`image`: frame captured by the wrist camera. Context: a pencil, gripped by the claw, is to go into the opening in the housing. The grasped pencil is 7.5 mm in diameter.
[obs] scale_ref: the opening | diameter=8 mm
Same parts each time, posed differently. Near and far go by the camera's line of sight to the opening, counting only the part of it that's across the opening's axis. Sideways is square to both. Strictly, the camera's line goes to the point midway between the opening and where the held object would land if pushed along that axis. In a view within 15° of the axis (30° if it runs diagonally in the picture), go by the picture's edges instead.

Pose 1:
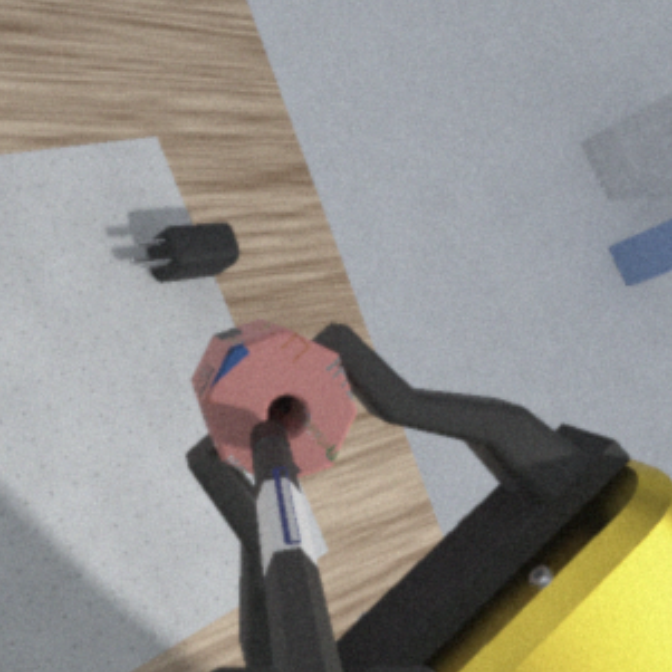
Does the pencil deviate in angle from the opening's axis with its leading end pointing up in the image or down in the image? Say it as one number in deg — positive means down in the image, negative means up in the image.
-10
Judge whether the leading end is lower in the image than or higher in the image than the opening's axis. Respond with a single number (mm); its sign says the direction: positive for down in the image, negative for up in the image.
3.8
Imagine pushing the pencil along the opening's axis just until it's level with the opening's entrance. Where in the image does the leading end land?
x=267, y=435

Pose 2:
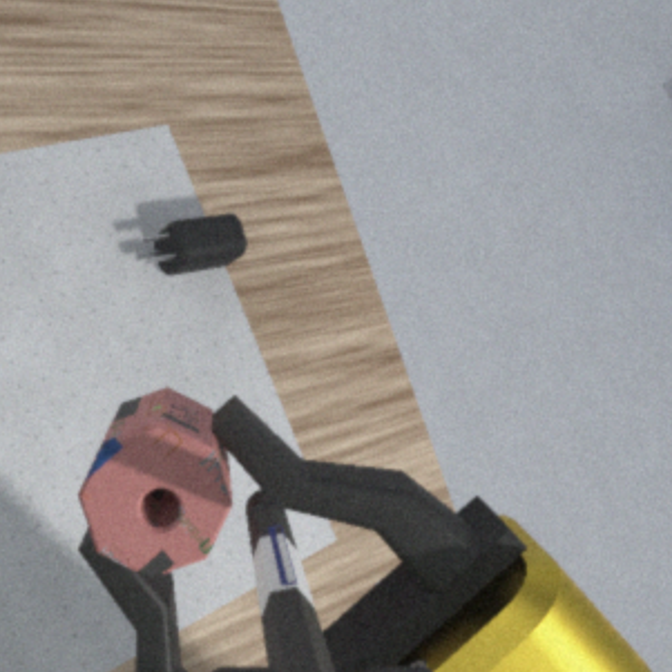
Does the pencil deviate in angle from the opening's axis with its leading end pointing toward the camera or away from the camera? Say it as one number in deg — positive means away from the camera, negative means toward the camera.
3
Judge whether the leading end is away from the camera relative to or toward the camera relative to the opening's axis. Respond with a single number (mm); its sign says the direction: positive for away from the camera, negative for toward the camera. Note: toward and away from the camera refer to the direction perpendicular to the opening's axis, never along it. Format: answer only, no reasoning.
-1.2
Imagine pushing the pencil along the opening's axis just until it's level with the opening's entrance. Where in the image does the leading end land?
x=263, y=501

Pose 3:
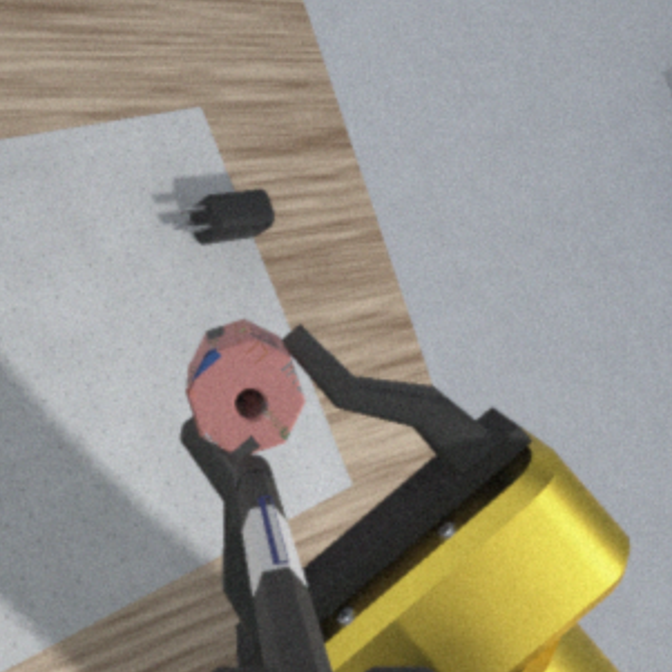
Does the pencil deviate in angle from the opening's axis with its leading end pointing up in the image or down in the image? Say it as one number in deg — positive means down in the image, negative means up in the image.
0
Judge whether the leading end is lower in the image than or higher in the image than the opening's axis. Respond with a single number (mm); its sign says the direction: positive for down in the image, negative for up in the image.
0.3
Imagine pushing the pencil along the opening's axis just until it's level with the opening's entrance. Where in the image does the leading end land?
x=241, y=405

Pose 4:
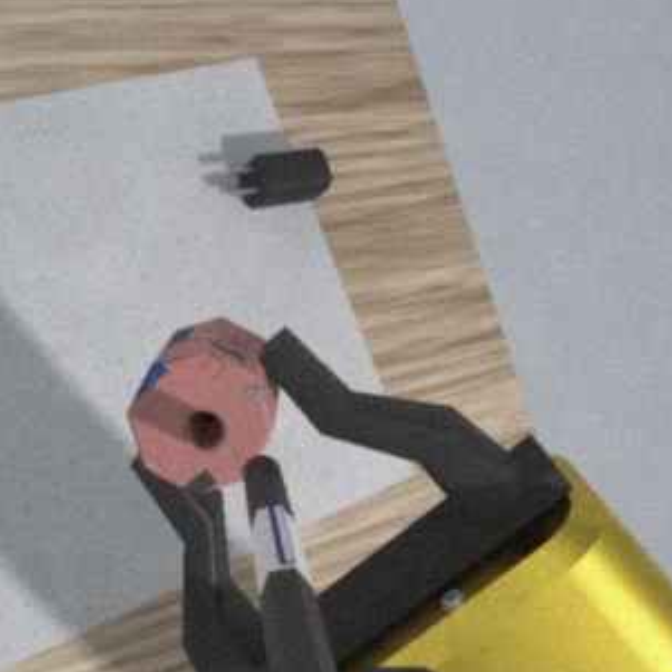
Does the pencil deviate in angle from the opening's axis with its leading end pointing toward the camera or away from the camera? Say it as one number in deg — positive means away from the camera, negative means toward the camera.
5
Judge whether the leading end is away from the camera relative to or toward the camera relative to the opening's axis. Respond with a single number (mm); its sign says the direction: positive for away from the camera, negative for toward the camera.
1.5
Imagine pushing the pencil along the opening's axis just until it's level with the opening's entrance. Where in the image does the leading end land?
x=264, y=456

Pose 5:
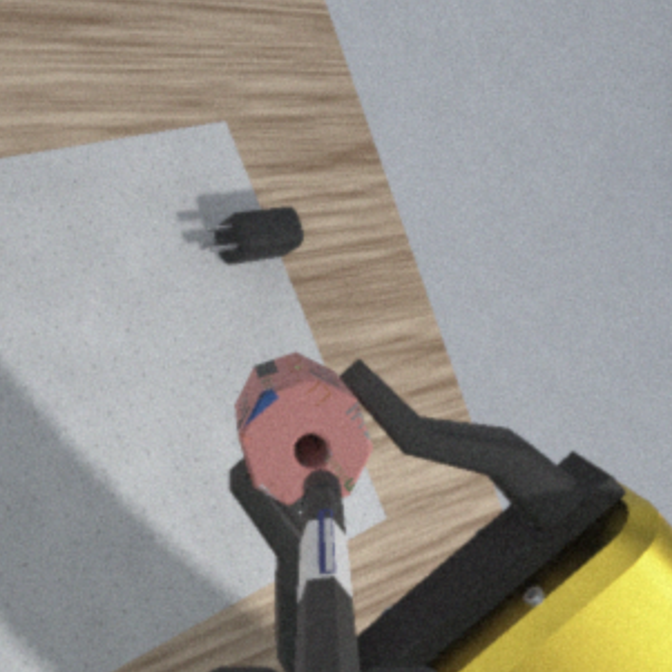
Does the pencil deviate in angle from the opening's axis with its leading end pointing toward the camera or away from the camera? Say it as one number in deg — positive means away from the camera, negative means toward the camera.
3
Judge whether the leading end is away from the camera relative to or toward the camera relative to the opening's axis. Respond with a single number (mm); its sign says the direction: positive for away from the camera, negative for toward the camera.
-1.7
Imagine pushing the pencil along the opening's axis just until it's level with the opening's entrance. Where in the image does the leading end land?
x=305, y=445

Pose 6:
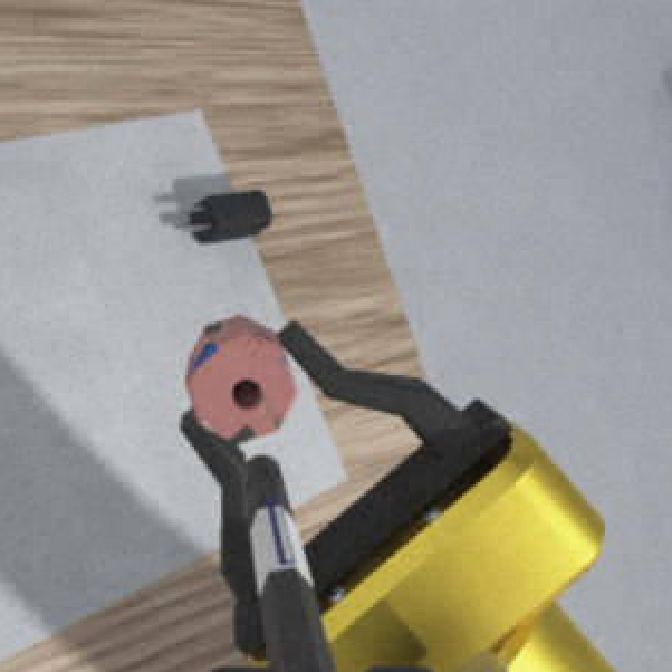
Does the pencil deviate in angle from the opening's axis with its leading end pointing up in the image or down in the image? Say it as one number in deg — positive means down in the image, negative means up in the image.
0
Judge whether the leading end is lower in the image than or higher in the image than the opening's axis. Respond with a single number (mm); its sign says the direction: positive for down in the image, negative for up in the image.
0.0
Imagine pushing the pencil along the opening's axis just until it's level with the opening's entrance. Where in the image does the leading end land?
x=246, y=394

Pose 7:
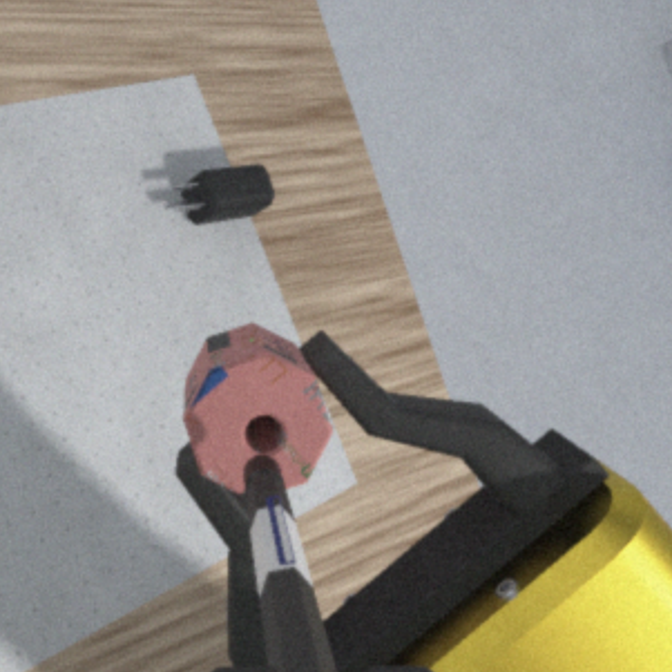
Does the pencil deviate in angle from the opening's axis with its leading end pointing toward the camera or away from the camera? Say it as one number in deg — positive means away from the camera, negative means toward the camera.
2
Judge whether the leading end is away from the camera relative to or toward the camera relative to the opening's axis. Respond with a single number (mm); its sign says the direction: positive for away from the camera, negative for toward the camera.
4.1
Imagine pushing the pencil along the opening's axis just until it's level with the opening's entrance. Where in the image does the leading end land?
x=258, y=456

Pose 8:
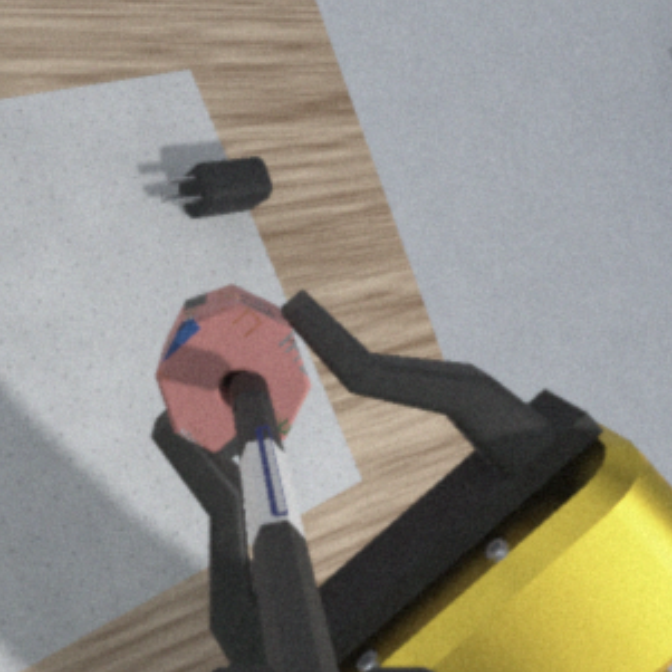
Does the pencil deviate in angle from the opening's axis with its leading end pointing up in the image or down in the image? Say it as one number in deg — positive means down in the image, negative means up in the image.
-11
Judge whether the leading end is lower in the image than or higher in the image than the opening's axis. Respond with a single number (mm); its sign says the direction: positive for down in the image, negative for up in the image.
-1.4
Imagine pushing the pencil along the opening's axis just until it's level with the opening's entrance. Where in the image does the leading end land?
x=247, y=382
